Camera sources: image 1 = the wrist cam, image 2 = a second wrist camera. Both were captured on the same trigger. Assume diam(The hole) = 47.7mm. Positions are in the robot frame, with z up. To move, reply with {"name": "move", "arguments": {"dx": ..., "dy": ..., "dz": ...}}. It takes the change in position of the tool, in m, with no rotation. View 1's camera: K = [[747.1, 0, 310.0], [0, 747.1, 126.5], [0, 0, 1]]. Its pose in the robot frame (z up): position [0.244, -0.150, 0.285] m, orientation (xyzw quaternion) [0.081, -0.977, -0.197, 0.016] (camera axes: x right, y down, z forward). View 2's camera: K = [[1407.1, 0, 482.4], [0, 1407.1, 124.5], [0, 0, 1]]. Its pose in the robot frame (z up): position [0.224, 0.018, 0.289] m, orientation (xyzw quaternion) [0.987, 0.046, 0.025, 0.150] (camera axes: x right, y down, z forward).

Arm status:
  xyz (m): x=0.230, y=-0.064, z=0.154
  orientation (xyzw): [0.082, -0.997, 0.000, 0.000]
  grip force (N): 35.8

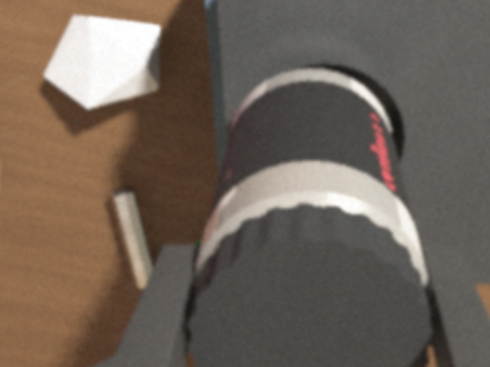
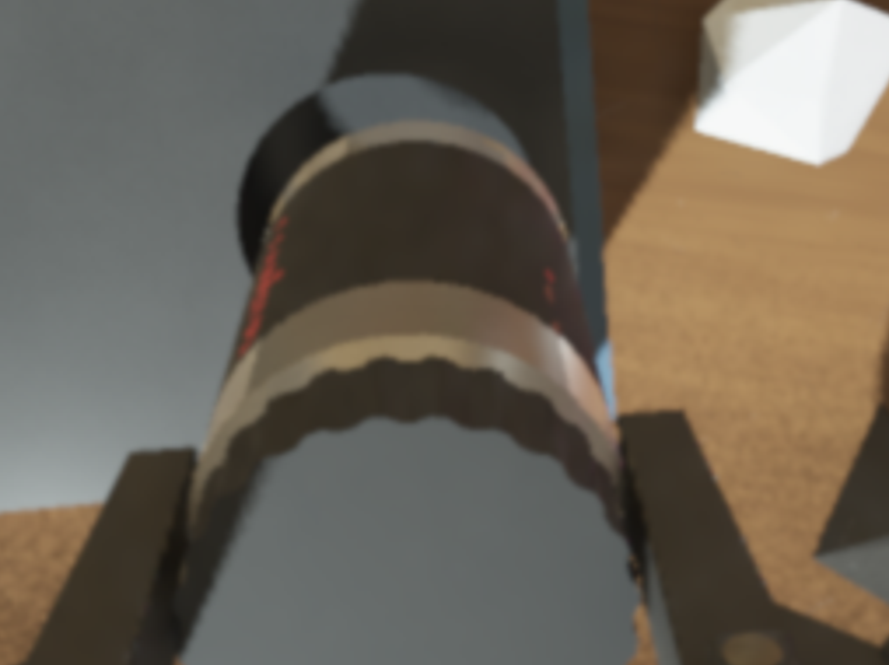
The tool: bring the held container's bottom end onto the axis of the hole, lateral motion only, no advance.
{"name": "move", "arguments": {"dx": -0.005, "dy": 0.002, "dz": 0.000}}

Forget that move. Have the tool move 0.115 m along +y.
{"name": "move", "arguments": {"dx": 0.000, "dy": 0.115, "dz": 0.000}}
